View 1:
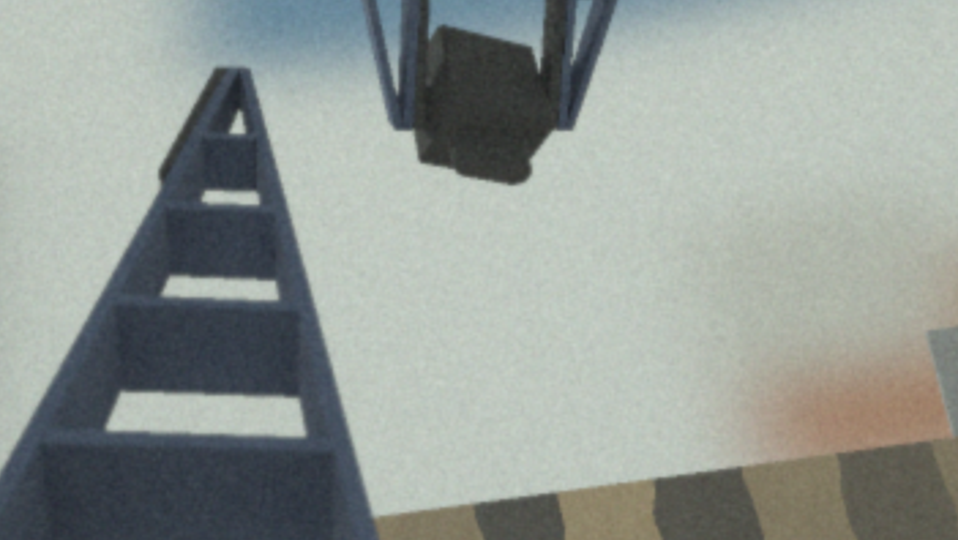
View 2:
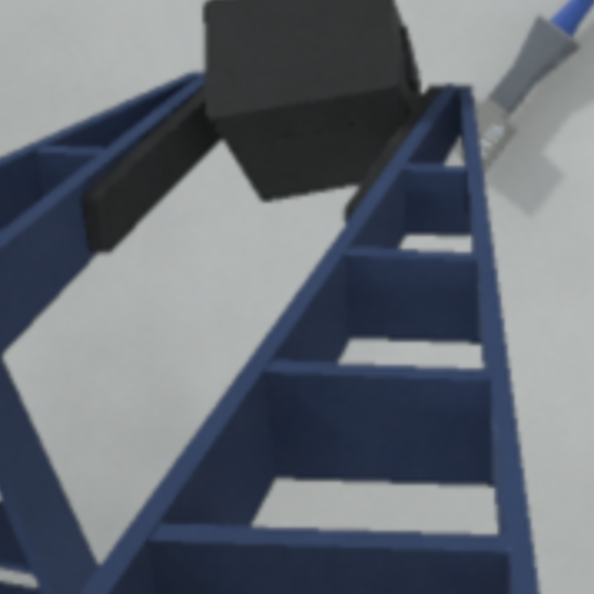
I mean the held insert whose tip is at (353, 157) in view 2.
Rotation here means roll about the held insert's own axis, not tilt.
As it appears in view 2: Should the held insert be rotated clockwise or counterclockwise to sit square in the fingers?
clockwise

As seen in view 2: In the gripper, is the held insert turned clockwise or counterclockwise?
counterclockwise

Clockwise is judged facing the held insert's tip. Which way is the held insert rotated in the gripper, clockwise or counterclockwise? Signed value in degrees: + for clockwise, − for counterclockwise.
16

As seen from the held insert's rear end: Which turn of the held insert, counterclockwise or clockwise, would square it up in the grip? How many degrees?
clockwise, 16 deg
